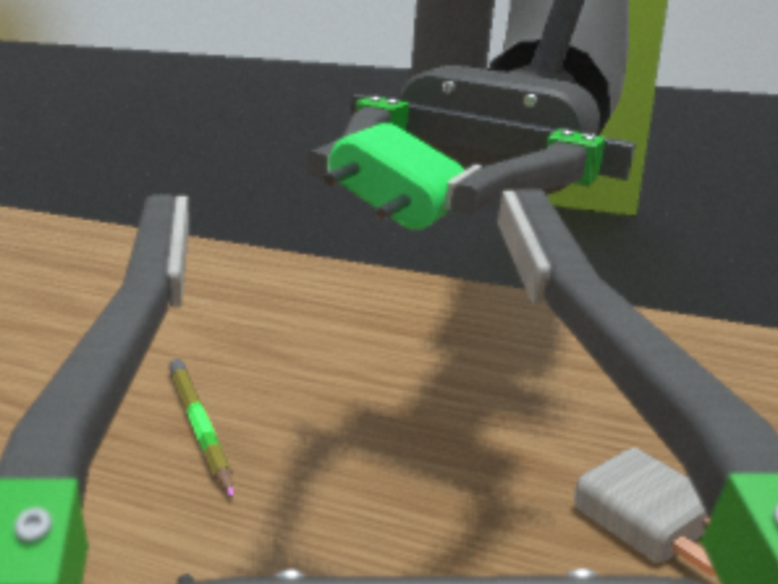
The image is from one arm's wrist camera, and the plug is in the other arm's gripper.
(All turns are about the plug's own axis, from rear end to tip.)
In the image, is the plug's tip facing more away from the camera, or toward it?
toward
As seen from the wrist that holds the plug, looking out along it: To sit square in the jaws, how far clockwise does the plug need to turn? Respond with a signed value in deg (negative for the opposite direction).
+20
